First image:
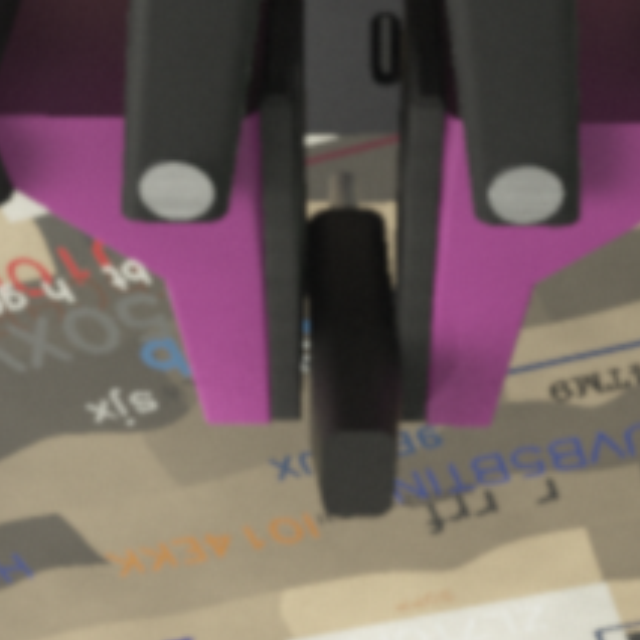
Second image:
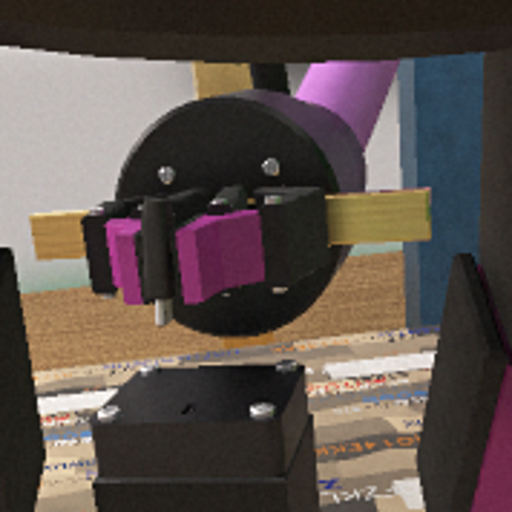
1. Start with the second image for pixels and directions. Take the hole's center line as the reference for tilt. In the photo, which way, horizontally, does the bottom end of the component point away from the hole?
Left
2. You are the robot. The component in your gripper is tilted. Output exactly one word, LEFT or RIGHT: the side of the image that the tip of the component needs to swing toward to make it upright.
RIGHT
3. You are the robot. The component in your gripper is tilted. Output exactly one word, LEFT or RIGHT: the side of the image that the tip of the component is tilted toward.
LEFT
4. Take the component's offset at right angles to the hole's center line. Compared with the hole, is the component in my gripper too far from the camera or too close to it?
It's too far from the camera.
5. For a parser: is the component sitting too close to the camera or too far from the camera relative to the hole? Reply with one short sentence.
It is too far from the camera.
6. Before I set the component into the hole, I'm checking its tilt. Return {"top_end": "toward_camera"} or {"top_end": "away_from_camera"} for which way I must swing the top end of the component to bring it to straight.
{"top_end": "toward_camera"}
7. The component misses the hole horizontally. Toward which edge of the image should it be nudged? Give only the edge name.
right
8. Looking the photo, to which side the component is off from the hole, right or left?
Left
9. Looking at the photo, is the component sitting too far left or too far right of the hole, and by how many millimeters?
Too far left, 4 mm
